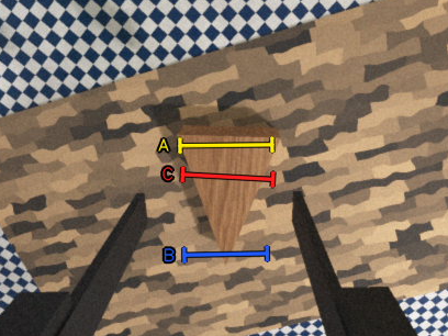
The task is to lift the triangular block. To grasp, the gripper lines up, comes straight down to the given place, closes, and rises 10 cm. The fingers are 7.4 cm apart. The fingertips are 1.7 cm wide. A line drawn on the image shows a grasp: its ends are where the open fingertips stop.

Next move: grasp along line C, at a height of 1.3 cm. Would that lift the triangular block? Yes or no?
Yes
